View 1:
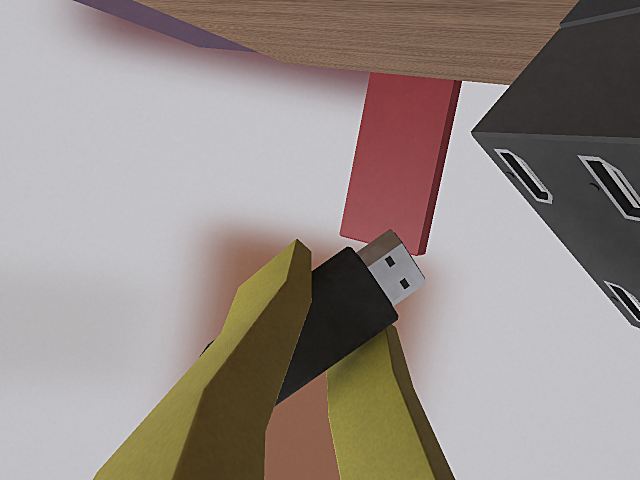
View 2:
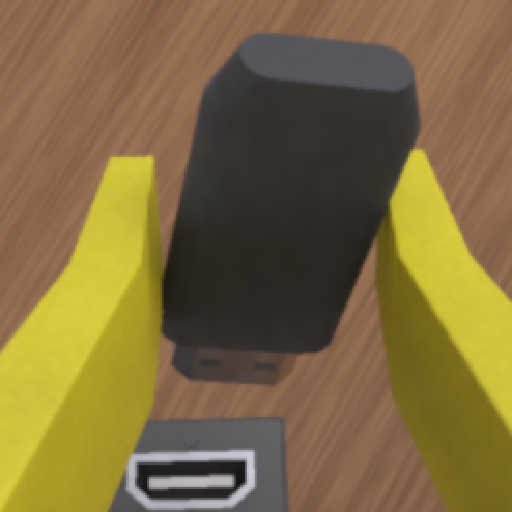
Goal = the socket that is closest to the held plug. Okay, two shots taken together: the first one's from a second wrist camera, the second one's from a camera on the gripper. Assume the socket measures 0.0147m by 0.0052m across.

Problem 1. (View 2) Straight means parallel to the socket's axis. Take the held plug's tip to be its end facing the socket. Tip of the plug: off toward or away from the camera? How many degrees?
Toward, 7°
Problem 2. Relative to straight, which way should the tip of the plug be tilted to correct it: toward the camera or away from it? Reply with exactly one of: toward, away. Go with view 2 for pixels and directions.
away
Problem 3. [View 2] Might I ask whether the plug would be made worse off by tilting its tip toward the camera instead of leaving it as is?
Yes
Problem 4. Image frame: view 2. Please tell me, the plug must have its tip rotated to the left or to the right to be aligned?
To the right.
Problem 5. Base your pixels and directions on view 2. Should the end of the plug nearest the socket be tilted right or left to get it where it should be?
right
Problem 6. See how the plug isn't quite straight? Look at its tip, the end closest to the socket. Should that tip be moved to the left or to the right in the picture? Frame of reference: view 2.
Right
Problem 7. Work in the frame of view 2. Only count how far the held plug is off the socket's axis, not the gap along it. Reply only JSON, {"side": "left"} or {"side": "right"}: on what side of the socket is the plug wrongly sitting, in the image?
{"side": "right"}
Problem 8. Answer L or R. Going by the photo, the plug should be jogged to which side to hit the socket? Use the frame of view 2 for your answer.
L
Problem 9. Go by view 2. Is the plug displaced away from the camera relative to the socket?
Yes
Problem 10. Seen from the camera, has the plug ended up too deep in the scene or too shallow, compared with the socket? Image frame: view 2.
Too deep
